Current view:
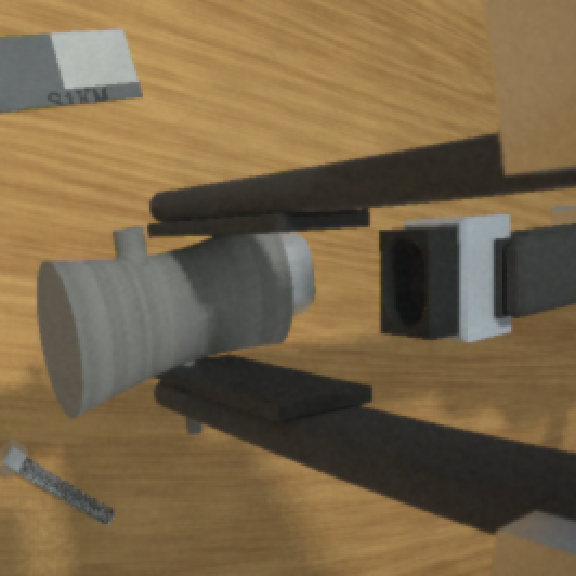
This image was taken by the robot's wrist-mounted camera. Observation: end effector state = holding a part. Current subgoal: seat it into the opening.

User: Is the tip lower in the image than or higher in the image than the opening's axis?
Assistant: higher
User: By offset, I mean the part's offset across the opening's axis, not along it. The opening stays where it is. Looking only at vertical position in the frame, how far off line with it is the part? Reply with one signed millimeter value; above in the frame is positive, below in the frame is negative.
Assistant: +5 mm
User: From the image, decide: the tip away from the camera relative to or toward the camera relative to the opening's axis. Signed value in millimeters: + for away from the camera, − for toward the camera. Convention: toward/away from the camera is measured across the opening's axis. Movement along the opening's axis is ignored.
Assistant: 8
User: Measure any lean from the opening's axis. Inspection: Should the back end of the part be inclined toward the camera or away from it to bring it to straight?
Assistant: The back end should be inclined 11° away from the camera.
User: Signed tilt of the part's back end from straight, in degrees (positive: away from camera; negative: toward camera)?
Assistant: -11°
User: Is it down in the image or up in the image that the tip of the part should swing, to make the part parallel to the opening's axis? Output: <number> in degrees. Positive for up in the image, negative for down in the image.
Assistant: -9
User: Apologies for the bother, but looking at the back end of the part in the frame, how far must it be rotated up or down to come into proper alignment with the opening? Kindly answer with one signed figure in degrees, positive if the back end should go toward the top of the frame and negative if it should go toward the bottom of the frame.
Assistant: +9°
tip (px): [294, 271]
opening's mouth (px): [403, 283]
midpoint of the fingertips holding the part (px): [189, 297]
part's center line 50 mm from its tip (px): [63, 340]
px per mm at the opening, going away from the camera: 3.6
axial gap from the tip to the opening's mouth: 20 mm
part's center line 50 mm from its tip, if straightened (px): [31, 289]
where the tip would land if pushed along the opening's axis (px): [374, 263]
